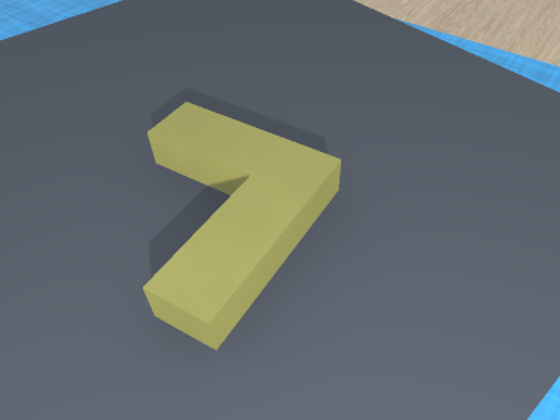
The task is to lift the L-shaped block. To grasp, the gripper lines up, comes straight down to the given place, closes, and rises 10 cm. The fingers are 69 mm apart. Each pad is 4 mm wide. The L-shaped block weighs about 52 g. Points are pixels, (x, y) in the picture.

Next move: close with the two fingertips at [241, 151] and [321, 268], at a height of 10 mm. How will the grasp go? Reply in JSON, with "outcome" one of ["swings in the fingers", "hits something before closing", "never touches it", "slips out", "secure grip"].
{"outcome": "hits something before closing"}
